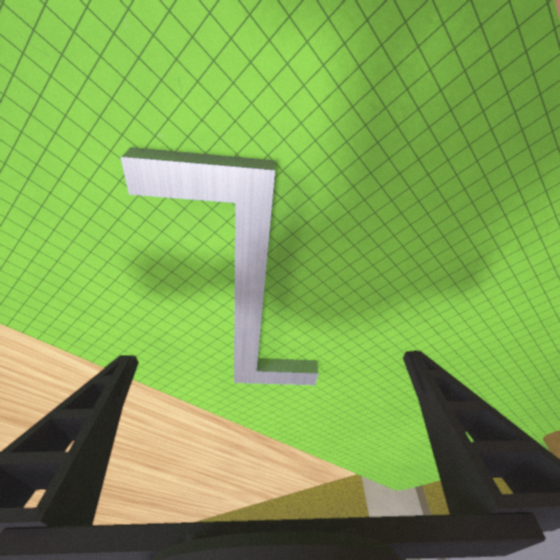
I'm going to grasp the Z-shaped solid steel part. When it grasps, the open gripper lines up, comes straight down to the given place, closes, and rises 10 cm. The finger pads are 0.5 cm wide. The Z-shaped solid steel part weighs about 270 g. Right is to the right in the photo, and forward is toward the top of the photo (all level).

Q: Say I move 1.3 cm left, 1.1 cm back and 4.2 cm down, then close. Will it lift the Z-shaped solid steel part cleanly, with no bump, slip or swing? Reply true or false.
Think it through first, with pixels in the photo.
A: Open fingertips: (142, 304) and (348, 301)
Their height above the table: 0.8 cm
Way in: clear.
The fingers overlap it by 0.3 cm from their tips.
Width at the pads: 1.4 cm
Once gripped, the pads press on it about 5° from head-on.
Weight: about 270 g
Center of mass: (248, 300), 0.1 cm horizontally from the middle of where it's gripped
The pads can hold that.
Answer: true
